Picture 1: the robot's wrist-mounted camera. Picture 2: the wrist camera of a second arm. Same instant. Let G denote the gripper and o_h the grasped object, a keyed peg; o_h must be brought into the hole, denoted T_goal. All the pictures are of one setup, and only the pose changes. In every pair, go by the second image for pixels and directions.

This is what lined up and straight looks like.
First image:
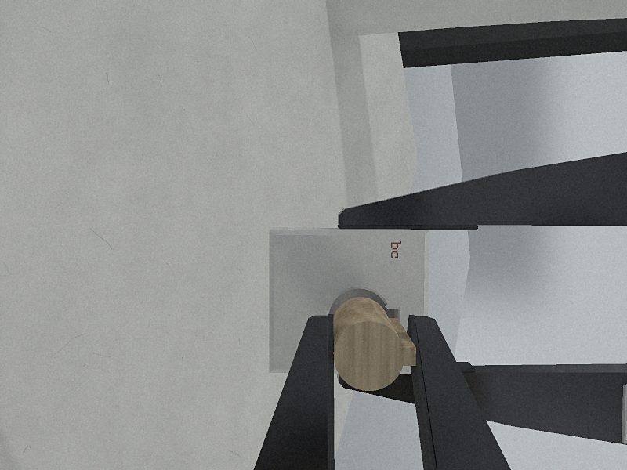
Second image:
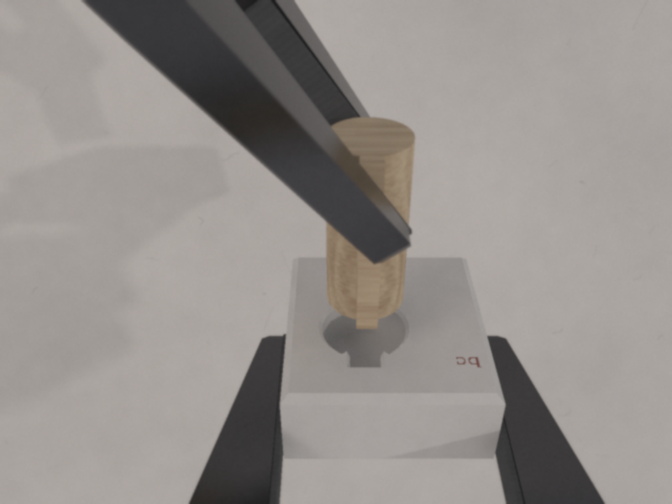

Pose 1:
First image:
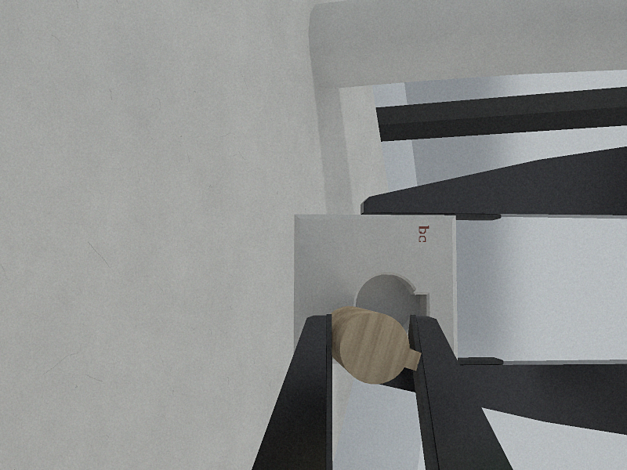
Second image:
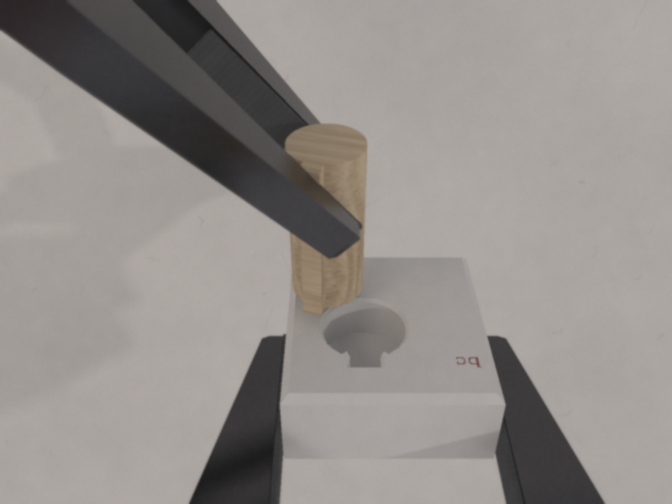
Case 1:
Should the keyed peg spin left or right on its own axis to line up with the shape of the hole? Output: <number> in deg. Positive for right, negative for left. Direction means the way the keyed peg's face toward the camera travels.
17.3

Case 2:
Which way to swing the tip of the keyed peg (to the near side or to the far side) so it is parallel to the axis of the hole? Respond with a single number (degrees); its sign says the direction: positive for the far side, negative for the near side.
-3.7

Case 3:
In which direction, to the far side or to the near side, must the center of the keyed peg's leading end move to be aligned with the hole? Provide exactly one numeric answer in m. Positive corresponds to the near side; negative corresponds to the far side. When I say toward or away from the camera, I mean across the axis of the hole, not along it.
0.0100
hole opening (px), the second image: (364, 326)
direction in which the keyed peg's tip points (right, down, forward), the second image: [0.00, 0.77, 0.63]

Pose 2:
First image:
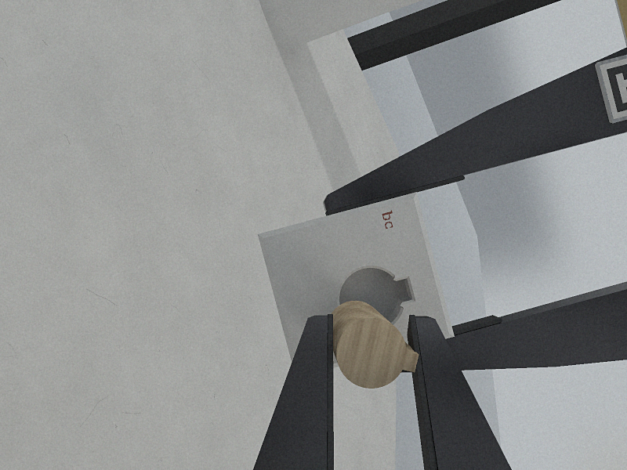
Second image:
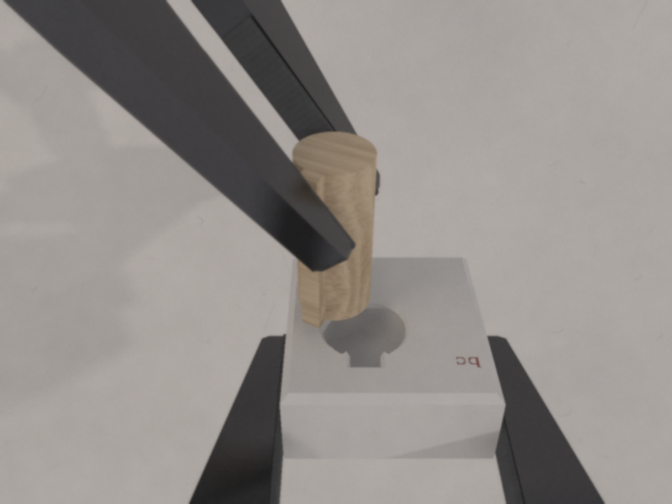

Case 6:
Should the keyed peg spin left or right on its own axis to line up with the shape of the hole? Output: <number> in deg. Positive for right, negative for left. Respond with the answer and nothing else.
28.1

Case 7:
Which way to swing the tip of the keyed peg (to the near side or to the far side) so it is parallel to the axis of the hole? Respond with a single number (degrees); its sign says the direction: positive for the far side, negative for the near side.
-3.4

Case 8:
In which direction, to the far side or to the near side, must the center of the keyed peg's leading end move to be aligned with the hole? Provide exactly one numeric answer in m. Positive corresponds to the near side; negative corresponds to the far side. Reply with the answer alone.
0.0058
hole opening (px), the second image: (364, 326)
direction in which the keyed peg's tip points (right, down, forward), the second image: [0.00, 0.78, 0.63]

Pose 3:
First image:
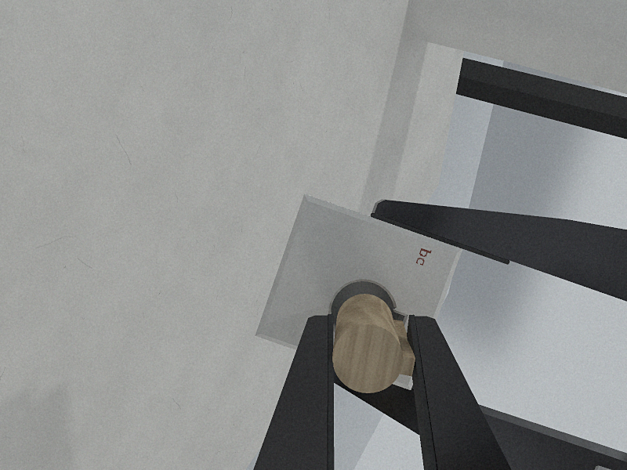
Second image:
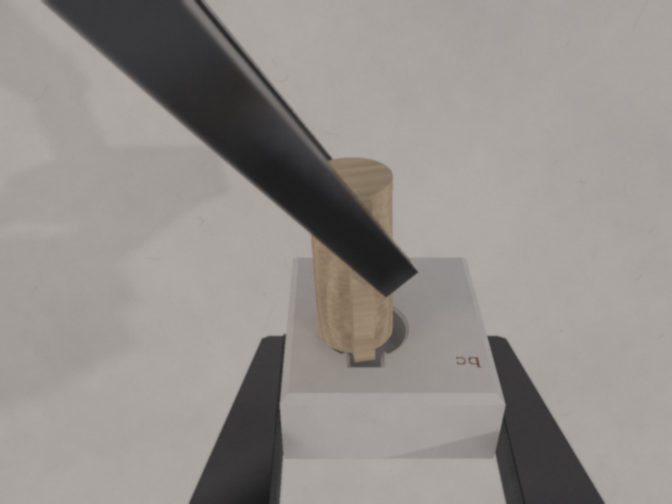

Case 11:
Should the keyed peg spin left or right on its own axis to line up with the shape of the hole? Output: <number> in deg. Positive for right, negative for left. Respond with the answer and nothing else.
-9.4

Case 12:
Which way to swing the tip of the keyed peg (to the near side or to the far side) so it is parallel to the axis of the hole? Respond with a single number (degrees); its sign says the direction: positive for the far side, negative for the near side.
1.3

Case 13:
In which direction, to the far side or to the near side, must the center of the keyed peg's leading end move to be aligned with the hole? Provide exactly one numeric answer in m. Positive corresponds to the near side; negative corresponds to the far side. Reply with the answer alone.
-0.0012
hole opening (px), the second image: (364, 326)
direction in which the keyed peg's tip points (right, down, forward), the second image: [0.05, 0.83, 0.56]

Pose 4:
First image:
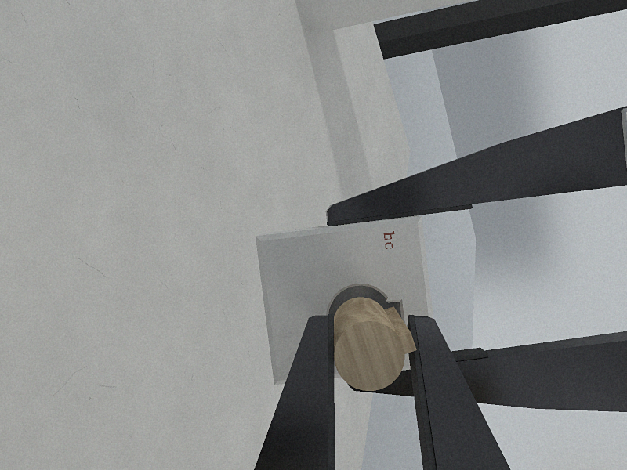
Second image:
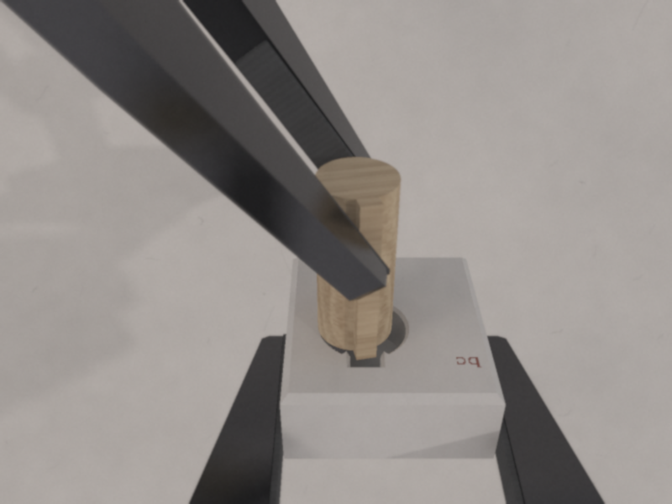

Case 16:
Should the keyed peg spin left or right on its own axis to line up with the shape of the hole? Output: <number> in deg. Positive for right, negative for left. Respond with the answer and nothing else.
-11.8

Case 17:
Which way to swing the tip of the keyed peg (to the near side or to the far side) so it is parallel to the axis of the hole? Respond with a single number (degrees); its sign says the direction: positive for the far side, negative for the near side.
0.0

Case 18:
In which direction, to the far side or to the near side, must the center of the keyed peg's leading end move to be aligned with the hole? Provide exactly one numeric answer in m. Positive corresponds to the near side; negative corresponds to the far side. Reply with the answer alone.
0.0000
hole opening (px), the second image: (364, 326)
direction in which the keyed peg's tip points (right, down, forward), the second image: [0.00, 0.81, 0.58]

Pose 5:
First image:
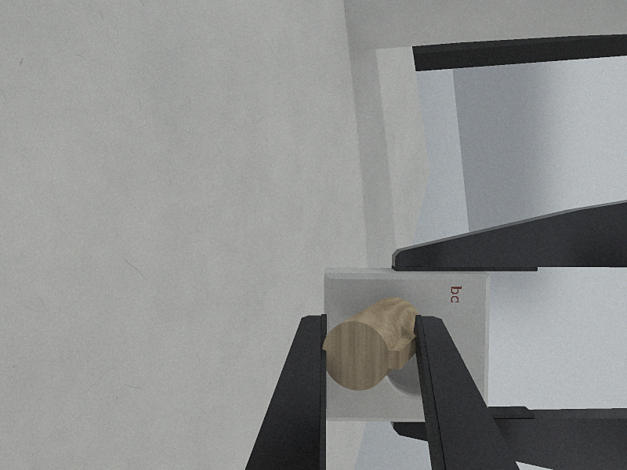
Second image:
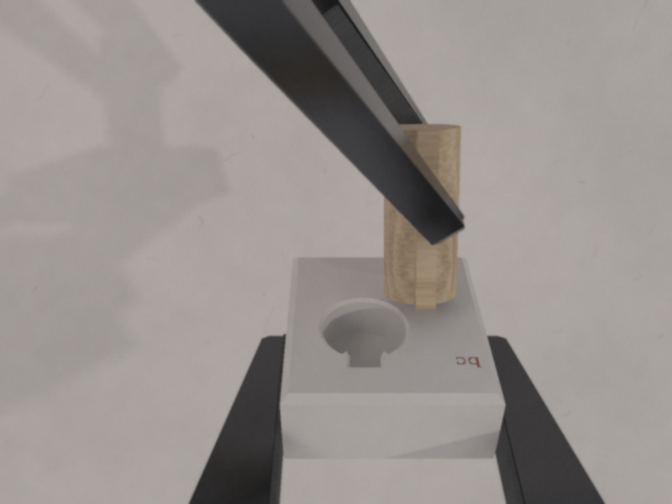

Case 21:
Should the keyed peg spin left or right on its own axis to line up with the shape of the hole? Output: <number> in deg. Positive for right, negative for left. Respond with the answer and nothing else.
0.0

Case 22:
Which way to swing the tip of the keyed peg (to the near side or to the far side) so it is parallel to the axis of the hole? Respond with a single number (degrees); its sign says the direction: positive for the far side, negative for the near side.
19.9

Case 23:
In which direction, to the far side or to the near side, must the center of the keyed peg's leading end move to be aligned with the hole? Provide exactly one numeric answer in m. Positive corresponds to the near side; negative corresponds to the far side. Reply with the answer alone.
0.0077
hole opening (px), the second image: (364, 326)
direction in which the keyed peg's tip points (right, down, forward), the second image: [0.02, 0.96, 0.26]
